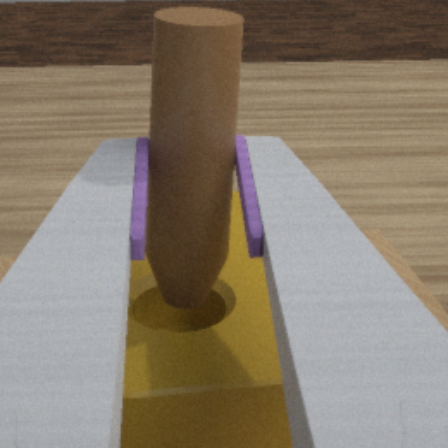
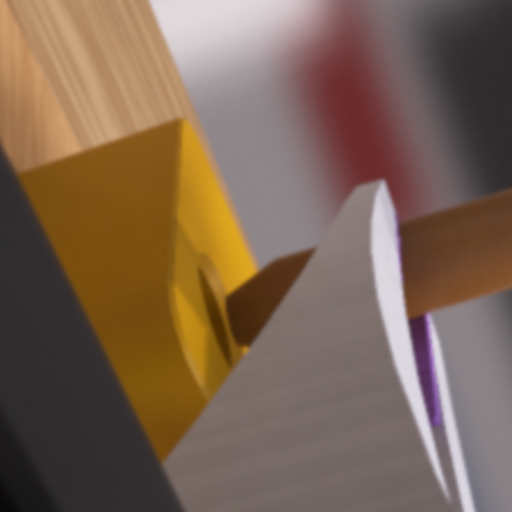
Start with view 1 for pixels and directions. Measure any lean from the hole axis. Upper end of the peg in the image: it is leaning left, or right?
right
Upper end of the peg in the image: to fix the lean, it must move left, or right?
left
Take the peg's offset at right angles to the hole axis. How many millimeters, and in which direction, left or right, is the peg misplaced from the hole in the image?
1 mm, right
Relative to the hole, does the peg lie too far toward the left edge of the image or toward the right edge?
It lies too far toward the right edge.
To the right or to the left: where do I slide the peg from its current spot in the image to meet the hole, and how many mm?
To the left, 1 mm
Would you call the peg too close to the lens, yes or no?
Yes
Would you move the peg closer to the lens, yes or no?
No
